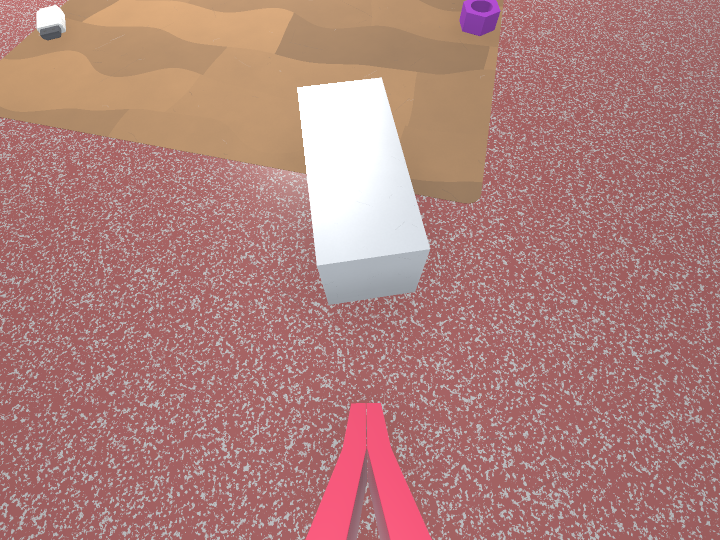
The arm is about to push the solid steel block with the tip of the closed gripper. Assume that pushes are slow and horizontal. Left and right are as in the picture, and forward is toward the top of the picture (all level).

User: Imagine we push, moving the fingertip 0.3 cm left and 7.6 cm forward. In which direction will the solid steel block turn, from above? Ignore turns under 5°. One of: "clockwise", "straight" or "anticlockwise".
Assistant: straight
